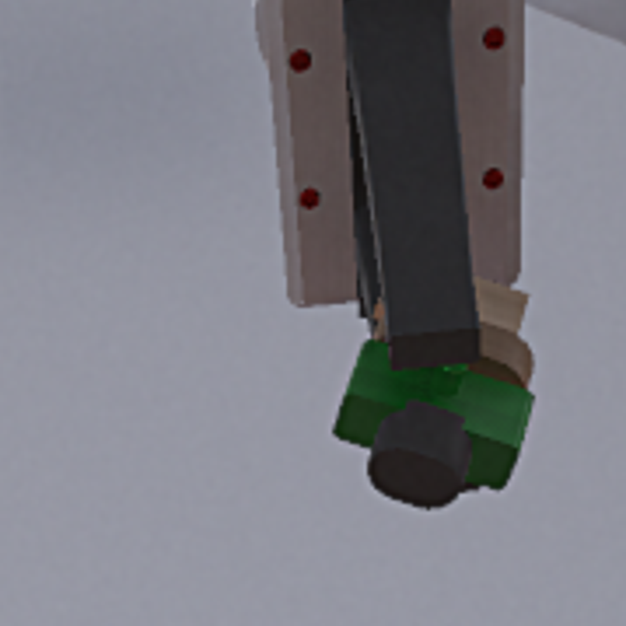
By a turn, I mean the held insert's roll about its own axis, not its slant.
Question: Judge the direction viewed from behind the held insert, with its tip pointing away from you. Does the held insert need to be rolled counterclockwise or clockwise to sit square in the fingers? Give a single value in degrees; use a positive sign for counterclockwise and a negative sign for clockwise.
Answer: -17

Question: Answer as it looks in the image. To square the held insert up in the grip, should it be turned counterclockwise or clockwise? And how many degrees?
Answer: Counterclockwise, 17°

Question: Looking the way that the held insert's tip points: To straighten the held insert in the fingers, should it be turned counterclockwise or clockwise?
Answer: Clockwise

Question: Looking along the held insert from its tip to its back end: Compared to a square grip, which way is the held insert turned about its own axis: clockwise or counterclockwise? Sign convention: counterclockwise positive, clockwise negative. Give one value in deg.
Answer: -17

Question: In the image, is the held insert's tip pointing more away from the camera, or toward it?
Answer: Toward
